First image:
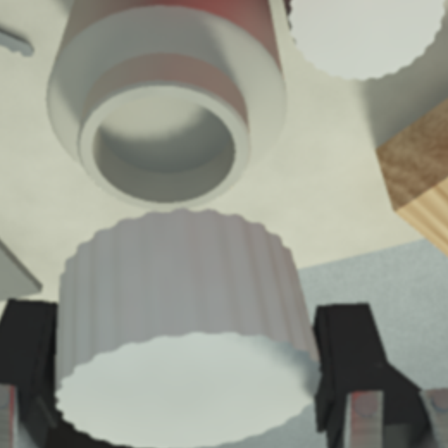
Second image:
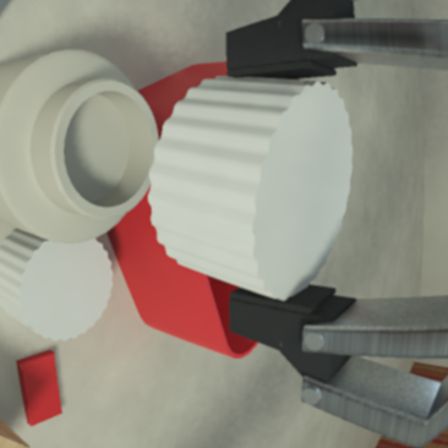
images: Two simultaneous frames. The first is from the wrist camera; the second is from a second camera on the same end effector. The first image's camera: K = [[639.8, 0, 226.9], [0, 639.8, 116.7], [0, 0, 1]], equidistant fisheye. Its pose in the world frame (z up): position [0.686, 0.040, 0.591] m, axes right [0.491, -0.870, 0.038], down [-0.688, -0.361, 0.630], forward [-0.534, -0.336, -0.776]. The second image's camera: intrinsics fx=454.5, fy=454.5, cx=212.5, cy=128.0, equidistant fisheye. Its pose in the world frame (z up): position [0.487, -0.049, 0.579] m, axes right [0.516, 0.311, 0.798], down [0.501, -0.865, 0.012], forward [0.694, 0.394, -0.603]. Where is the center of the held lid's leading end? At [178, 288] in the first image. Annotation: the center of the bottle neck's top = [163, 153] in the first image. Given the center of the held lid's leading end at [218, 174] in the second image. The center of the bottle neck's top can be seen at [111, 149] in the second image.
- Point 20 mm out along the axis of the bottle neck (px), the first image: [160, 207]
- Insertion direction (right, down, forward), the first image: [-0.04, -0.63, 0.78]
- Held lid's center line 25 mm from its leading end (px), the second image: [300, 190]
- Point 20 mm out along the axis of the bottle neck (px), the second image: [153, 152]
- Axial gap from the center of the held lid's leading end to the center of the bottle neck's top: 45 mm
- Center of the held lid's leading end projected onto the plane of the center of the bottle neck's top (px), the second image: [111, 163]
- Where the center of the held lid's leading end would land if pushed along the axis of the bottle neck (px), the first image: [181, 153]
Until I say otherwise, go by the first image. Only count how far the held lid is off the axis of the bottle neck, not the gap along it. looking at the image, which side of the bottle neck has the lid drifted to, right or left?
right
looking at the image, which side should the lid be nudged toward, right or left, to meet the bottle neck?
left
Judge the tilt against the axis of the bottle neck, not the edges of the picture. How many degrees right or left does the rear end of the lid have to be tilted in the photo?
5° left.
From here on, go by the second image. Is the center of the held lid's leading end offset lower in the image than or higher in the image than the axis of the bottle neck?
Lower
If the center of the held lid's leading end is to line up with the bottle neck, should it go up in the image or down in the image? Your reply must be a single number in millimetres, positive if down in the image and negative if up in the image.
-5
